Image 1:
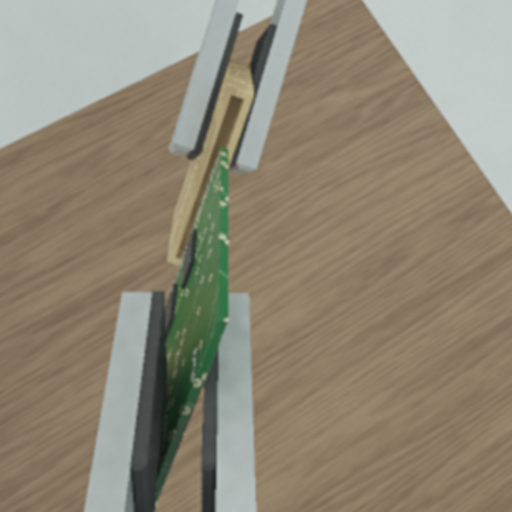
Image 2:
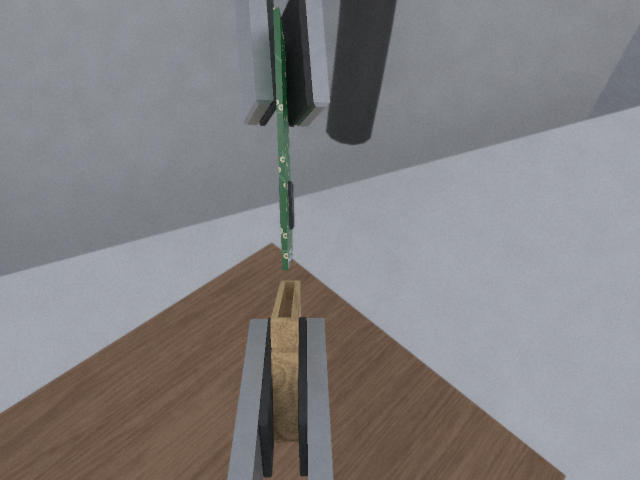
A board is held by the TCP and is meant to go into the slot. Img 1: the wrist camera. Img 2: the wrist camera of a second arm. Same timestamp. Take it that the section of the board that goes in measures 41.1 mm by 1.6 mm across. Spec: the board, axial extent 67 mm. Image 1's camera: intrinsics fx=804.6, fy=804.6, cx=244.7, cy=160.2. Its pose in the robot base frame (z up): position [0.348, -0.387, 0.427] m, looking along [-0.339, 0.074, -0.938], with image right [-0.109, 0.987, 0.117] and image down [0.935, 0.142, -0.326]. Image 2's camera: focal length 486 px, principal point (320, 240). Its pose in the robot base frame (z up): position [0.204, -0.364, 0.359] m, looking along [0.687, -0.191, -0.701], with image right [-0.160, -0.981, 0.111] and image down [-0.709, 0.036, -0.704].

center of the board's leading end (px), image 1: (196, 227)
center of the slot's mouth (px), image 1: (208, 181)
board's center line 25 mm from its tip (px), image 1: (191, 285)
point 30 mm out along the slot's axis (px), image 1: (205, 234)
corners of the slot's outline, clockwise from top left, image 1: (231, 94), (244, 99), (187, 261), (175, 257)
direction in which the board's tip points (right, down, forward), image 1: [-0.02, -0.38, 0.93]
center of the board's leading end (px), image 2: (288, 261)
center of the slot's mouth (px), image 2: (287, 296)
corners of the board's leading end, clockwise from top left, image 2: (288, 255), (293, 255), (288, 270), (282, 270)
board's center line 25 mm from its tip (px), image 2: (285, 178)
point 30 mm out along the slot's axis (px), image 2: (285, 192)
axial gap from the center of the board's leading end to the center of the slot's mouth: 8.8 mm
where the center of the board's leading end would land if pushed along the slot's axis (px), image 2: (288, 290)
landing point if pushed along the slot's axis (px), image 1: (197, 213)
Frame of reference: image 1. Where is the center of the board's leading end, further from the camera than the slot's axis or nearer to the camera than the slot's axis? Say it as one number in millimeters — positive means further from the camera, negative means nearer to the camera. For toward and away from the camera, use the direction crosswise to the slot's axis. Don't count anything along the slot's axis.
8.2
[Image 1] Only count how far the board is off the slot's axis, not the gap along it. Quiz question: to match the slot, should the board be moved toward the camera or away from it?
Toward it
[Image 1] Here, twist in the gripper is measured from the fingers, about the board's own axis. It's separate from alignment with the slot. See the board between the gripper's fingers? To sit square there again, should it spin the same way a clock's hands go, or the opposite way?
It should spin the opposite way to a clock's hands, by 17.7°.
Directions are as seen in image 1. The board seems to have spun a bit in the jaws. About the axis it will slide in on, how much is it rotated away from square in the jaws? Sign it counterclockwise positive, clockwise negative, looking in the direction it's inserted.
-17.7°
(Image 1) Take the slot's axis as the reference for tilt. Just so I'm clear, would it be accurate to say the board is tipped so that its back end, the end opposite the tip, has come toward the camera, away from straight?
No
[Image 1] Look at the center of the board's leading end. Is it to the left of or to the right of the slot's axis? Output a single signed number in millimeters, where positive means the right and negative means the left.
-2.1
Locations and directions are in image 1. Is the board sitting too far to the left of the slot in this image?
Yes
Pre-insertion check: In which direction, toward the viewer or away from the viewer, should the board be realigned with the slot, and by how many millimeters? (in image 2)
Toward the viewer, 8.5 mm
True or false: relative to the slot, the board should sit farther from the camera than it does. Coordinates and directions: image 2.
False
